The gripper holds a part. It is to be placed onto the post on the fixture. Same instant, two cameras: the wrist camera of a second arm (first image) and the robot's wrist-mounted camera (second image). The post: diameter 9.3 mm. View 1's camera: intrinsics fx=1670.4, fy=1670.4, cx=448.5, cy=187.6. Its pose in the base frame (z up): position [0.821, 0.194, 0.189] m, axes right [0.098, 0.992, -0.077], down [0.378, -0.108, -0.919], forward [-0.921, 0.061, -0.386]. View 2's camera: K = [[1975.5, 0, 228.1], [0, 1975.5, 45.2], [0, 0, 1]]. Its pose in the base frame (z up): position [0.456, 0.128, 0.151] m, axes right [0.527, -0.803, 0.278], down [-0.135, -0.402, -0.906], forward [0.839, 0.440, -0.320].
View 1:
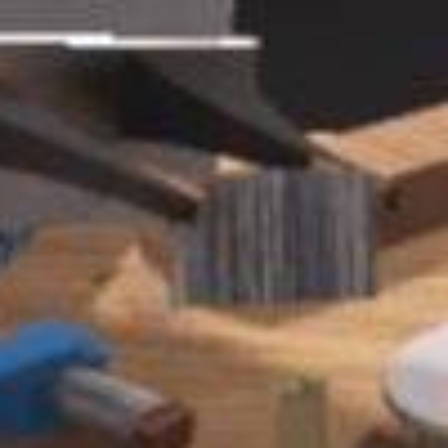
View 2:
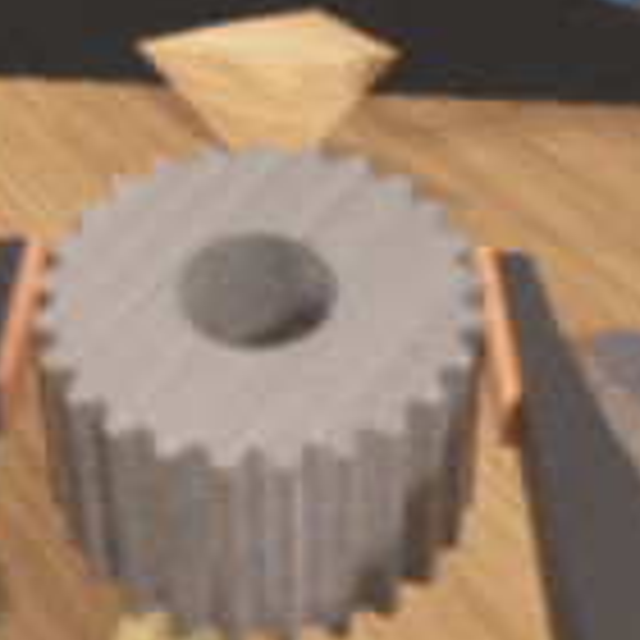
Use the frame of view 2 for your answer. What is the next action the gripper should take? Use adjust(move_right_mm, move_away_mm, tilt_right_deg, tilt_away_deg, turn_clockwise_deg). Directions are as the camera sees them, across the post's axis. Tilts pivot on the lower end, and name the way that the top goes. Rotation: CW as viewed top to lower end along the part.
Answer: adjust(-2.3, 0.6, 13, 22, 0)
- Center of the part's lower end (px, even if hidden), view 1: [274, 303]
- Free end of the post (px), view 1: [300, 383]
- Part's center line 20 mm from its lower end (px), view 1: [269, 177]
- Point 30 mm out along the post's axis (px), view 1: [278, 214]
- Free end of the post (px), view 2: [183, 615]
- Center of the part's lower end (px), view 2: [262, 471]
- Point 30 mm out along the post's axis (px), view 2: [290, 293]
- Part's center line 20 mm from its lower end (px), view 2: [257, 289]
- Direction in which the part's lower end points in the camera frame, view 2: [0.03, 0.79, 0.62]
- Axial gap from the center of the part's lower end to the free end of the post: 15.1 mm
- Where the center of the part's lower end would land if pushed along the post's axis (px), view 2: [209, 629]
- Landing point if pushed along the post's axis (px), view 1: [285, 386]
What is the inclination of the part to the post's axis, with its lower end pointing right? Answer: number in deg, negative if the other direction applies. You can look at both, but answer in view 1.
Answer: -5
